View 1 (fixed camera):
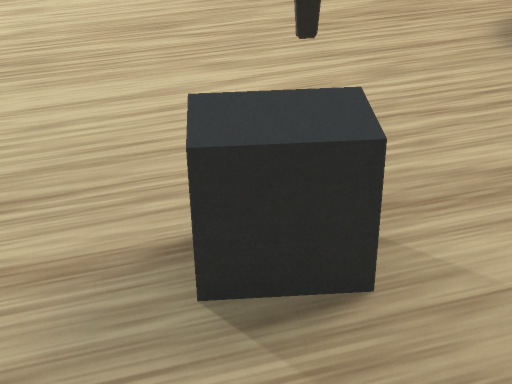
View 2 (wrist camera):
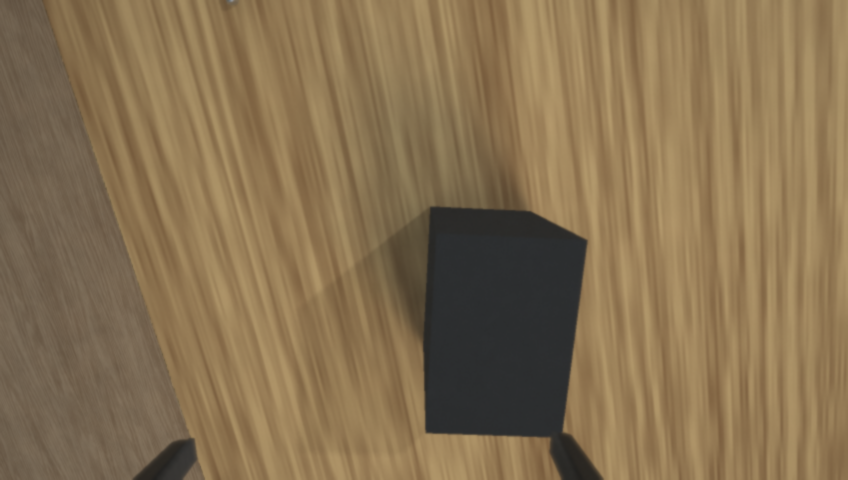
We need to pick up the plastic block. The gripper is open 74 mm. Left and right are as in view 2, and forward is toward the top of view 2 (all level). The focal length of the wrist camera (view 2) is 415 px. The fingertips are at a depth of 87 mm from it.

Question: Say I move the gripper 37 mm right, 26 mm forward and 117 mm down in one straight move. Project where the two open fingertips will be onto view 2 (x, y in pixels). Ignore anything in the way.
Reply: (398, 227) and (553, 225)

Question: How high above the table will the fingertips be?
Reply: 14 mm

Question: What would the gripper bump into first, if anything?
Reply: The plastic block
